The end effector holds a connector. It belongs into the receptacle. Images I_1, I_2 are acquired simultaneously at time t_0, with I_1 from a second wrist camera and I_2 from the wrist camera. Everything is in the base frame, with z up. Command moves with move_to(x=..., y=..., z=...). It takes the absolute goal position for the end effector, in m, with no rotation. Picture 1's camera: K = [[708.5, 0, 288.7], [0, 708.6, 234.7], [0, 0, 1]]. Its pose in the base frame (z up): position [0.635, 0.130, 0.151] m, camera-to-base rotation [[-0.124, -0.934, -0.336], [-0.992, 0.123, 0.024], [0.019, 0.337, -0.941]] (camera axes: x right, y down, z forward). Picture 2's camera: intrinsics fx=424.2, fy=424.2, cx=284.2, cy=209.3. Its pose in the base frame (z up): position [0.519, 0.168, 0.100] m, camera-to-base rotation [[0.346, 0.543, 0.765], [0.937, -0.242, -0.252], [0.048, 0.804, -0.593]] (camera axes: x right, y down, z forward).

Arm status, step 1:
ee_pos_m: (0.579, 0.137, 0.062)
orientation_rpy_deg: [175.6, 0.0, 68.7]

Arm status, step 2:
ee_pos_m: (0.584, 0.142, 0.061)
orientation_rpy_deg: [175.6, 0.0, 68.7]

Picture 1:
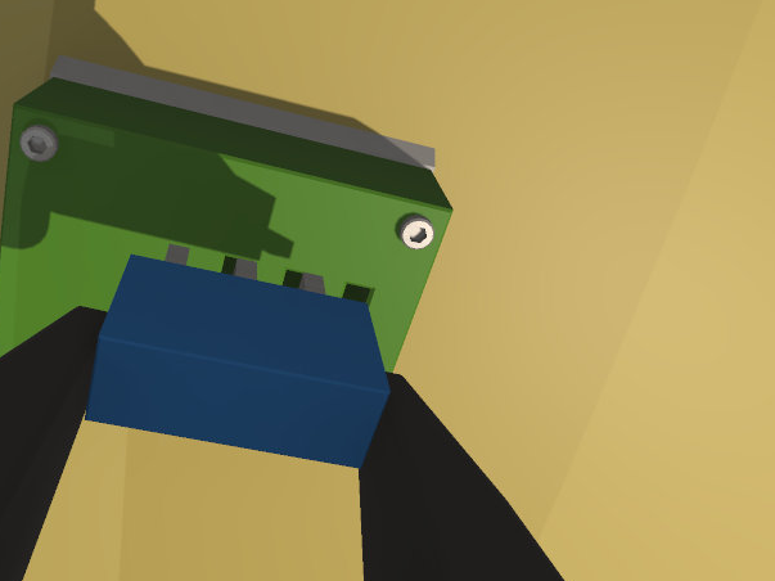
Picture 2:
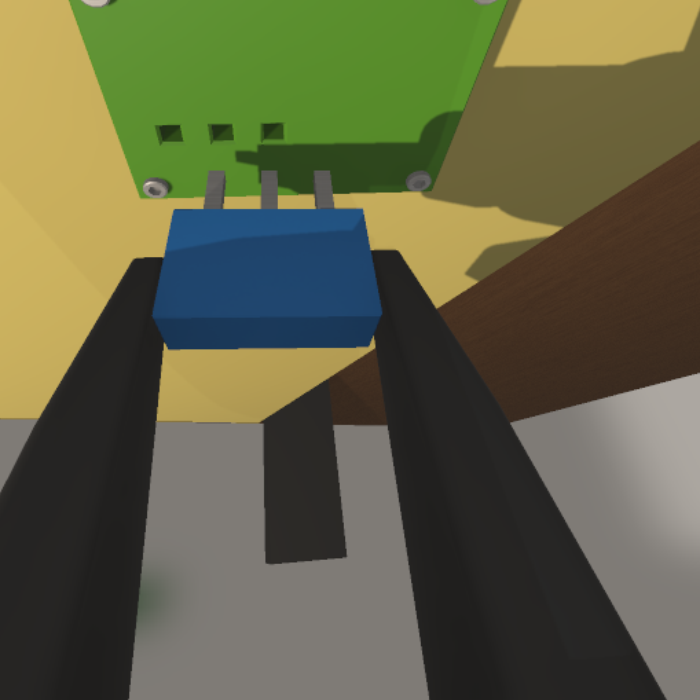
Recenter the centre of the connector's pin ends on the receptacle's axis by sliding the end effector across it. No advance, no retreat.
move_to(x=0.575, y=0.134, z=0.061)
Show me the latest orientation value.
[175.6, 0.0, 68.7]
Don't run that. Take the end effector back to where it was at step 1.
move_to(x=0.579, y=0.137, z=0.062)
